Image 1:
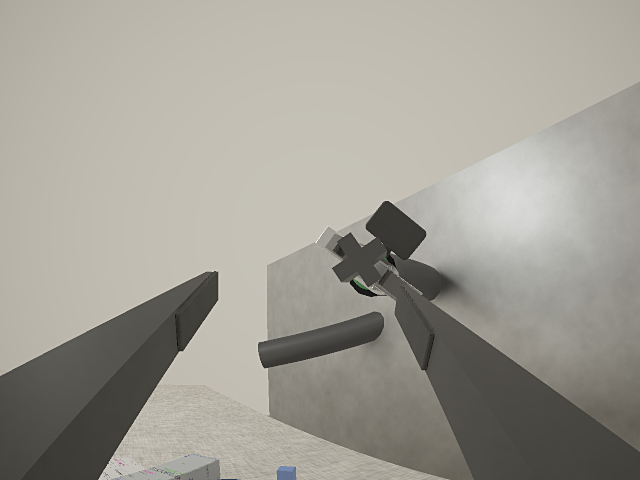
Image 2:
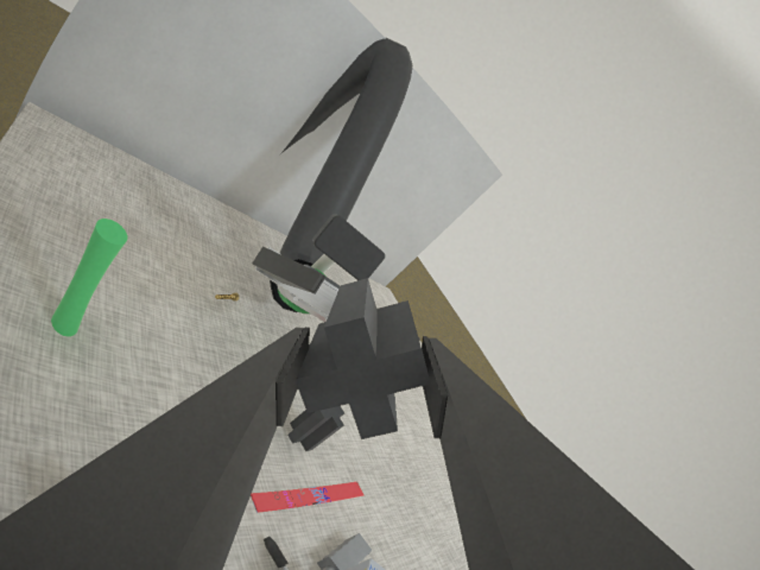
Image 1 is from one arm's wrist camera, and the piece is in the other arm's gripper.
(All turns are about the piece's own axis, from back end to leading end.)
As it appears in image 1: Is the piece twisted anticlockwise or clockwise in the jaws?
Clockwise
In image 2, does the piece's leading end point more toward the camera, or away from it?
Away
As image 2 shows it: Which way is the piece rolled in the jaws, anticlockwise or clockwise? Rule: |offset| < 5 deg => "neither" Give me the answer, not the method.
Anticlockwise
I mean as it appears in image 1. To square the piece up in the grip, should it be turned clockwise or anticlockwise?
Anticlockwise
